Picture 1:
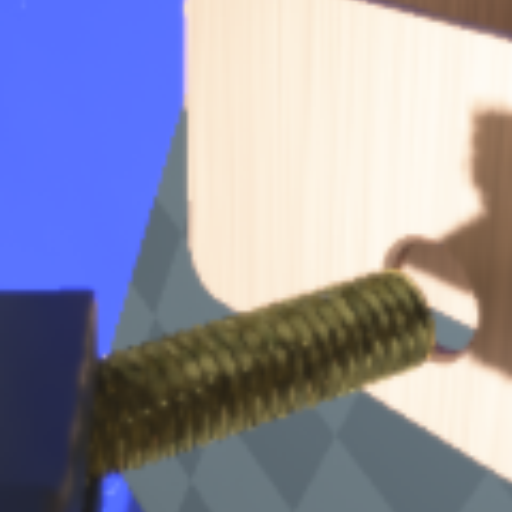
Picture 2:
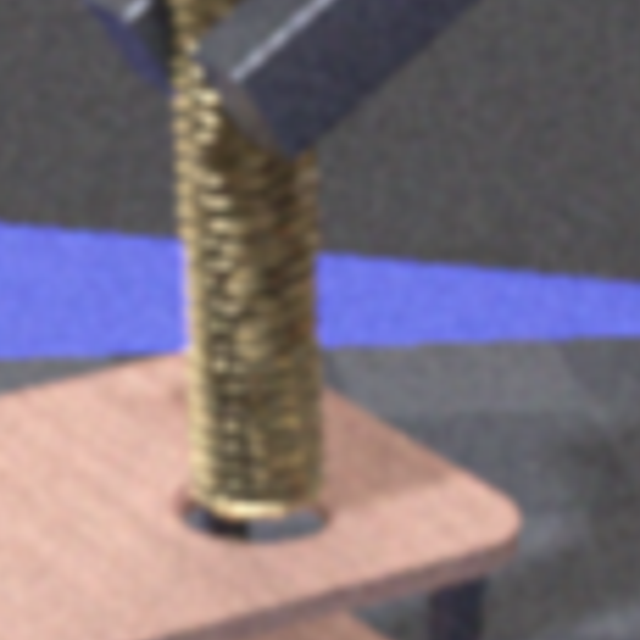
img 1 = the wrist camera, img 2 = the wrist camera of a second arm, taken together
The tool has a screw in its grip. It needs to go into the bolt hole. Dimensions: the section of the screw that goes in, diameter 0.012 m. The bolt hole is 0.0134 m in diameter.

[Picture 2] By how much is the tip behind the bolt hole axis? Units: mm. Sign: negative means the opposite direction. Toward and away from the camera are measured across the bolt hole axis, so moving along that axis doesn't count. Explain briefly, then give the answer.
Picture 2: tip at (258, 488), bolt hole at (254, 506)
Picture 1: tip at (402, 317), bolt hole at (426, 299)
Let g be the gap along the axis, d the offset away from picture 2's camera, and s the offset to the right in picture 2
s ≈ 0.3 mm
In picture 2 it looks 1.6 mm out along the axis: 0.89 g + 0.45 d = 1.6
In picture 1 it looks 3.2 mm out along the axis: 0.76 g - 0.61 d - 0.21 s = 3.2
Solving: g = 2.8 mm, d = -1.9 mm
=> -1.9
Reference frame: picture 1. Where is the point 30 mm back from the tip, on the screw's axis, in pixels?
(171, 394)
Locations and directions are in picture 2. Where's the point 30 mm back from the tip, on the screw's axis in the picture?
(248, 179)
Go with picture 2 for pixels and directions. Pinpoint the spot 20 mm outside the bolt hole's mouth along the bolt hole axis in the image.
(261, 302)
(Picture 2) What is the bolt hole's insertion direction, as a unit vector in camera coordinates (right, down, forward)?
[0.06, 0.91, 0.42]
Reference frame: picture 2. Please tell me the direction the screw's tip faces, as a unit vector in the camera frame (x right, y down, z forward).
[0.12, 0.89, 0.43]
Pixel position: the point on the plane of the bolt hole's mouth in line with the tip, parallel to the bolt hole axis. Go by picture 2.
(257, 516)
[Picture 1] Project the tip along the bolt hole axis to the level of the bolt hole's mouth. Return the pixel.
(420, 310)
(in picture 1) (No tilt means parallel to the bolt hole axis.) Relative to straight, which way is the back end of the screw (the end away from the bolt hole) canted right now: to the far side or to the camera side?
Far side
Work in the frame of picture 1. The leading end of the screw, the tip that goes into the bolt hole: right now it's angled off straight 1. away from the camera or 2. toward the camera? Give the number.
2
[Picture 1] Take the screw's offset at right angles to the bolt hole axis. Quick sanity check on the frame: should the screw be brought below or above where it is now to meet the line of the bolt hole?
Above
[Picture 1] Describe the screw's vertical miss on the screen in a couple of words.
Too far down
